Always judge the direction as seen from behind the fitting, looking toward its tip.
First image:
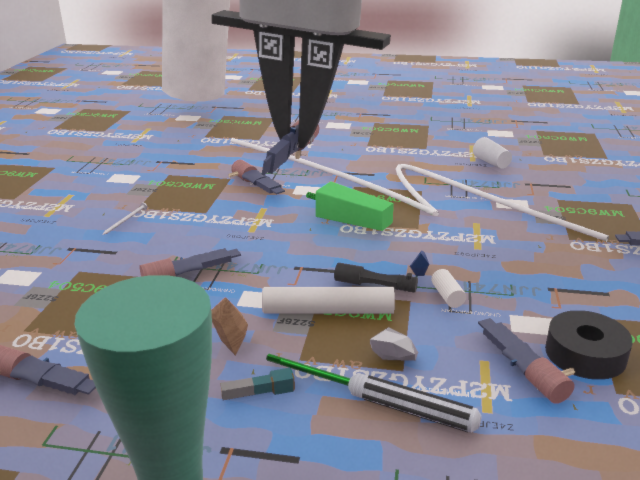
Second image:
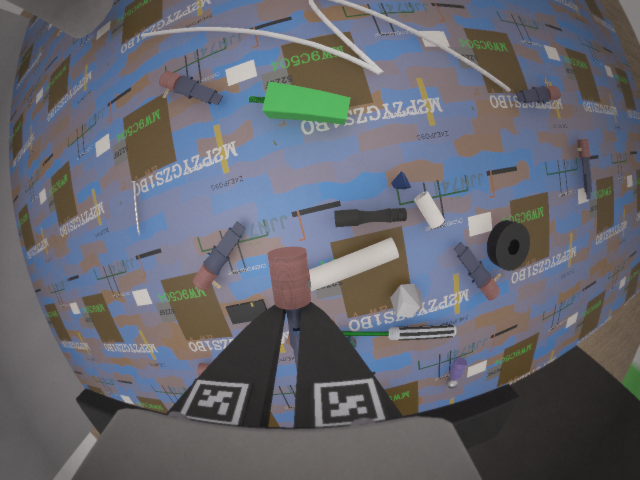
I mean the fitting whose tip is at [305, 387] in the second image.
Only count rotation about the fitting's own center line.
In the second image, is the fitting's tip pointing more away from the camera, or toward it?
away
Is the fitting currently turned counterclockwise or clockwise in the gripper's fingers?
counterclockwise
